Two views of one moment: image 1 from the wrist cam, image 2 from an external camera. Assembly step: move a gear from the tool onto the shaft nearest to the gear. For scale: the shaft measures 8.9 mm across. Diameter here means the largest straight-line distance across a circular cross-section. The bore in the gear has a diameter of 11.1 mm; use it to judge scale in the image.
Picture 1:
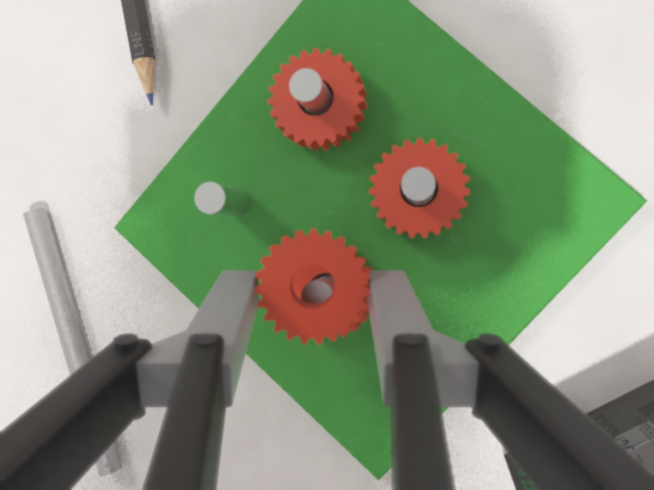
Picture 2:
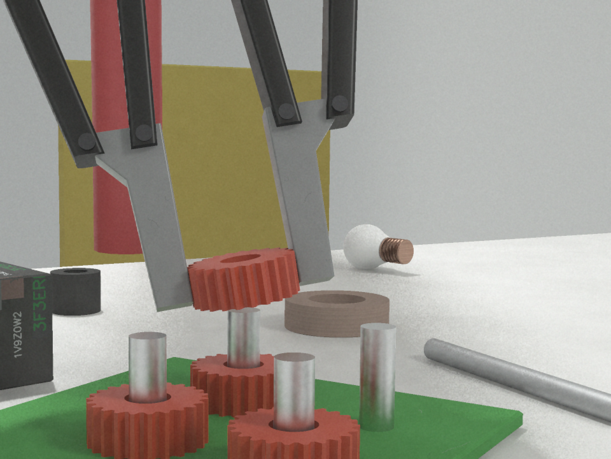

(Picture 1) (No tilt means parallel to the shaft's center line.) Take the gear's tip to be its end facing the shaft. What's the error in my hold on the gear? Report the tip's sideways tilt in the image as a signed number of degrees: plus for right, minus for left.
-9°
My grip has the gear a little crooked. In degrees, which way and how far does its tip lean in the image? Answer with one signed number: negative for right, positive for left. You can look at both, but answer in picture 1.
9°
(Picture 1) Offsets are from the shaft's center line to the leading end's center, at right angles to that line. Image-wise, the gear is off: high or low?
High
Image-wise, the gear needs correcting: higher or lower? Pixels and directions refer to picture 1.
Lower
